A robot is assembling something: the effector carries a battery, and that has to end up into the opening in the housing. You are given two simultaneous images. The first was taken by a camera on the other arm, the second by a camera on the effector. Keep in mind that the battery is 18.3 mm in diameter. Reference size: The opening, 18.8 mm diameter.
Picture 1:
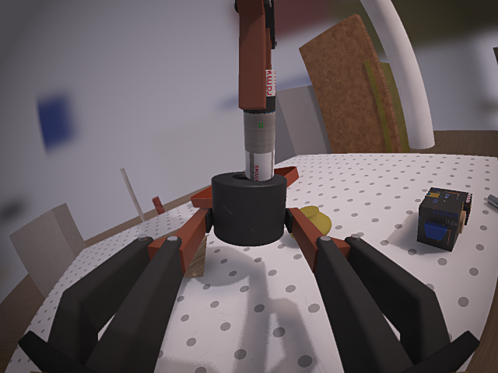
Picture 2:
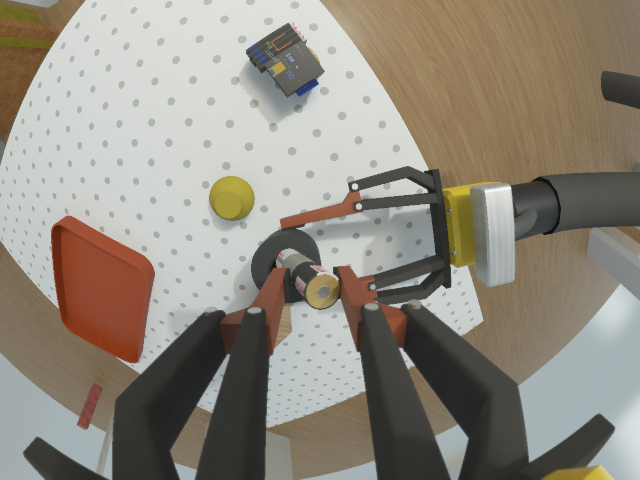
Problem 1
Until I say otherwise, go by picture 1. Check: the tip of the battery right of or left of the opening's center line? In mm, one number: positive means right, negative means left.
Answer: 8
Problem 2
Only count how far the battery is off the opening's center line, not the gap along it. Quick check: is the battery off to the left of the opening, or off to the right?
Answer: It's off to the right.
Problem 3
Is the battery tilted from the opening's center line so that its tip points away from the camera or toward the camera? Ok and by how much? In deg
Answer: 18° away
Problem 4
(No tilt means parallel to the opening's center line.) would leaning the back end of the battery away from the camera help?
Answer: yes
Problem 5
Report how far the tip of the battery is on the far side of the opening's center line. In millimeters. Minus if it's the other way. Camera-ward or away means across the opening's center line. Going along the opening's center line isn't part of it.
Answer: -7
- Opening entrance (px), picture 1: (248, 176)
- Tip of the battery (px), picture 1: (259, 174)
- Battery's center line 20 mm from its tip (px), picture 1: (259, 145)
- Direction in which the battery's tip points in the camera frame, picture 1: [0.03, 0.85, 0.52]
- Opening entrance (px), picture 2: (282, 272)
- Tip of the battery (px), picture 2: (288, 261)
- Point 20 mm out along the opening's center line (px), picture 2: (279, 281)
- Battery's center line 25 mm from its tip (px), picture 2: (299, 270)
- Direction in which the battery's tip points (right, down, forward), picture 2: [-0.35, -0.13, 0.93]
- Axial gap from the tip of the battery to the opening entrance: 3 mm
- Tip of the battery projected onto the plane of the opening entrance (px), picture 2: (289, 260)
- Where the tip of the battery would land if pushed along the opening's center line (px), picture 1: (259, 178)
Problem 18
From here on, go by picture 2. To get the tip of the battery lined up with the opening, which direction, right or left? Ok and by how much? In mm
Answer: 2 mm left
